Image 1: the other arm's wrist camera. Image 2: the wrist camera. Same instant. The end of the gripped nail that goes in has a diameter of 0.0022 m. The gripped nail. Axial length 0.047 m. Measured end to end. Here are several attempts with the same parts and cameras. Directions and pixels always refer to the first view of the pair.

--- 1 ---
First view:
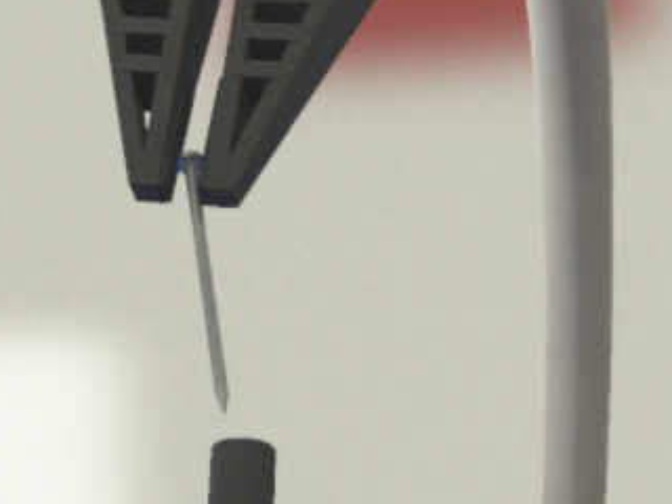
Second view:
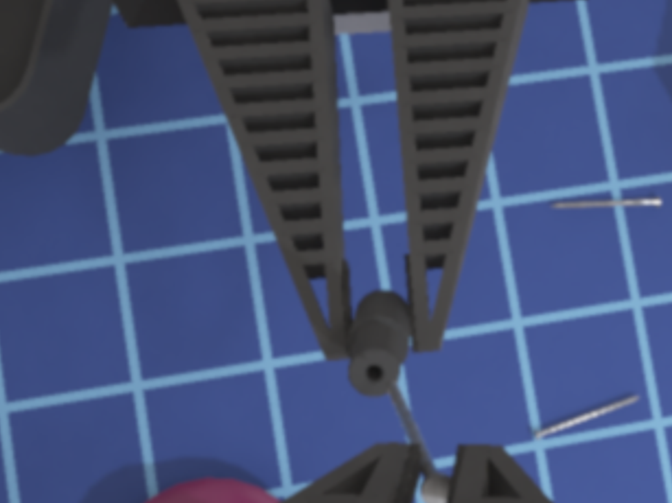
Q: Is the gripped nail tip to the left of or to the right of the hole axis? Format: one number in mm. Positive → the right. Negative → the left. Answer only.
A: -3
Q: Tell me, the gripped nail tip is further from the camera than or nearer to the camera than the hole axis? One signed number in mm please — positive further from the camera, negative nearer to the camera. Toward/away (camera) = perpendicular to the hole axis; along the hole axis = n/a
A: 0
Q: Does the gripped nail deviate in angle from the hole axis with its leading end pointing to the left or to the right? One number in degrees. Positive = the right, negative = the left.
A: 10
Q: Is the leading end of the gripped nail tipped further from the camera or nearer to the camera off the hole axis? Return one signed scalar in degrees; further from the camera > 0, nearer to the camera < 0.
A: -2
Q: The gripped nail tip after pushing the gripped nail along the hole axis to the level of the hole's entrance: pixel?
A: [222, 446]
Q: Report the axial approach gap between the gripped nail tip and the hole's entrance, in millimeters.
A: 5 mm

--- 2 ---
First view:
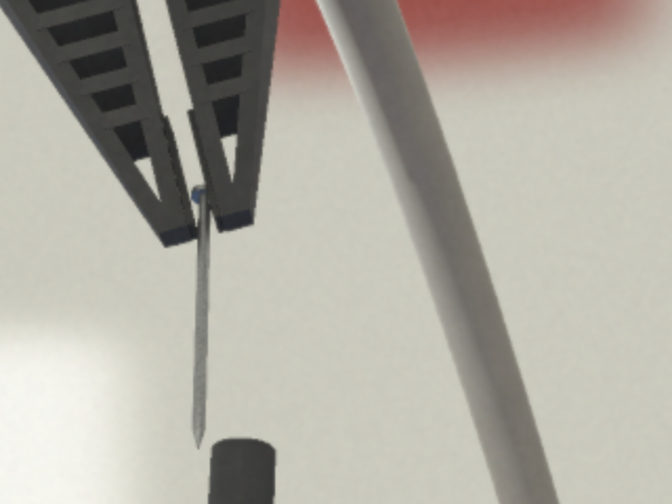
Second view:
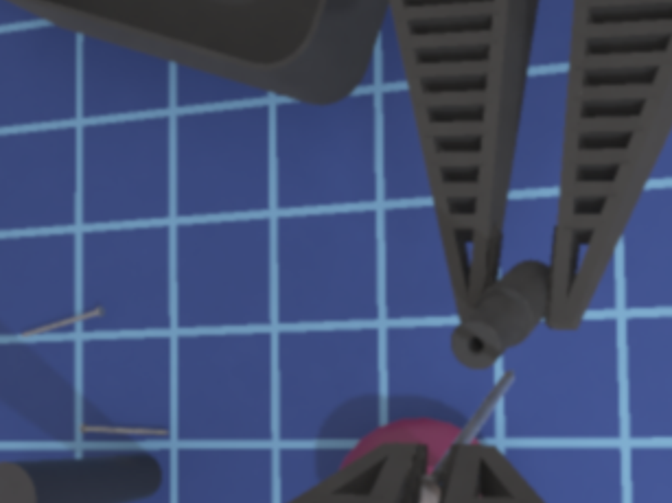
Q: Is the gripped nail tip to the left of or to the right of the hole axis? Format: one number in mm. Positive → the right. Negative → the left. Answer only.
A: -7
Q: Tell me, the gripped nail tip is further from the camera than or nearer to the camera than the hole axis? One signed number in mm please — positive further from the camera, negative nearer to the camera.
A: 5
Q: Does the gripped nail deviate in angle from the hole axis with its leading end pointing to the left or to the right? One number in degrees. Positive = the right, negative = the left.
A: 2
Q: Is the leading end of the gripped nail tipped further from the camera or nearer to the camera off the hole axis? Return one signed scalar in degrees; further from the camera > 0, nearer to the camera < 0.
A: 0
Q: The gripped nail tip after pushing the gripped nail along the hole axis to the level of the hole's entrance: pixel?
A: [197, 456]
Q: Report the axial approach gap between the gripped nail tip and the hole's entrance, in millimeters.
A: 1 mm

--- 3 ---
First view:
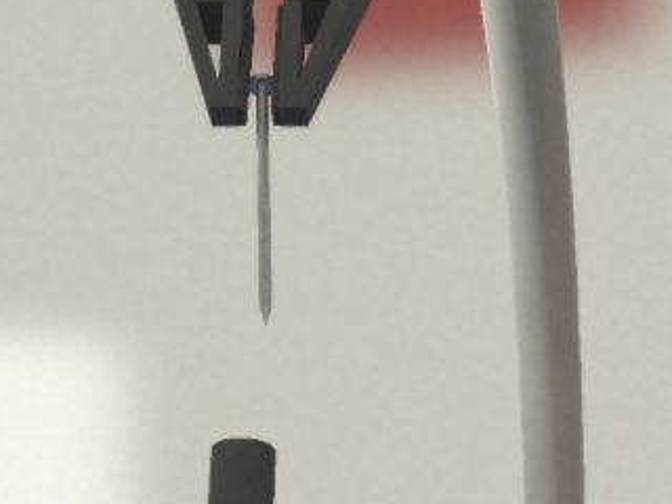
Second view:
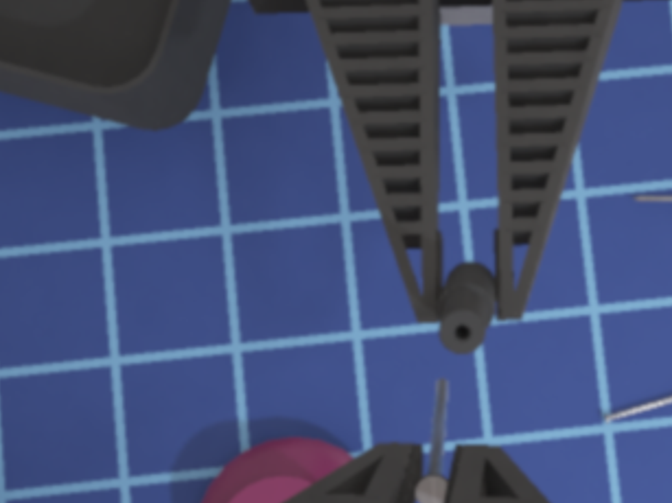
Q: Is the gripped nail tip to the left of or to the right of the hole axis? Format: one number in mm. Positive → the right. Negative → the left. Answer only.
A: 3
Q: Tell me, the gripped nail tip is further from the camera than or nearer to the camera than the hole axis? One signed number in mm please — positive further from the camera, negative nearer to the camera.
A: 2
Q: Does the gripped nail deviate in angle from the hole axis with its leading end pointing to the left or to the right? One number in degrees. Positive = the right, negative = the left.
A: 3
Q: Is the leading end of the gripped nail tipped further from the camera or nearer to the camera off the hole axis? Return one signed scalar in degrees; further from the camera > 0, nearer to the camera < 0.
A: 0
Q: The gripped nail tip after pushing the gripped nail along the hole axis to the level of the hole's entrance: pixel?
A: [260, 452]
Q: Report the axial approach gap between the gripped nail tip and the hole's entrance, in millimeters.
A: 22 mm

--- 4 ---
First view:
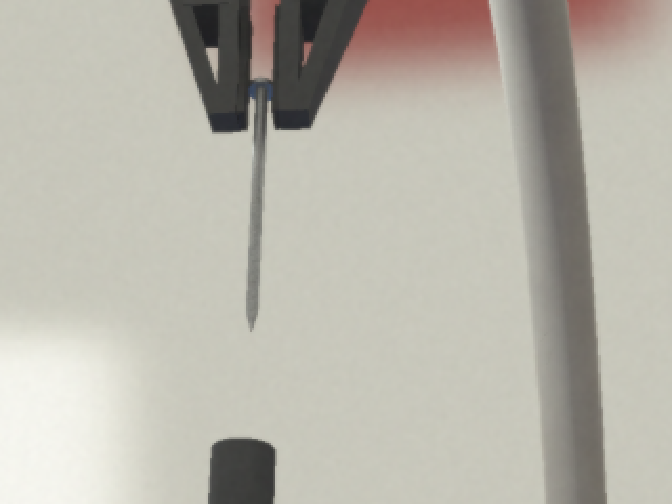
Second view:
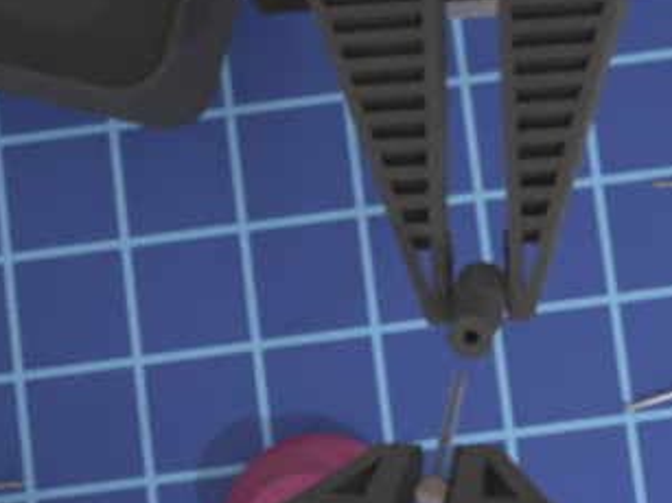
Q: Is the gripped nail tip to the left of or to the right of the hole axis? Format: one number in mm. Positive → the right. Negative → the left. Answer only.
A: 0
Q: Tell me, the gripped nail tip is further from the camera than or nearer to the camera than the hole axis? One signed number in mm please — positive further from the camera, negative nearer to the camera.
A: 0
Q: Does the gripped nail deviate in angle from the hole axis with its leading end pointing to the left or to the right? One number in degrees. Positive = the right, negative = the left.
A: 0
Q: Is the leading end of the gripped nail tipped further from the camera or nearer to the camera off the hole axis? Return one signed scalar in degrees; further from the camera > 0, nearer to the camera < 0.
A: 0
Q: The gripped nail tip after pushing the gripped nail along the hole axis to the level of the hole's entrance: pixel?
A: [245, 447]
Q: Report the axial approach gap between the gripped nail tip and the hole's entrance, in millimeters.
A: 20 mm
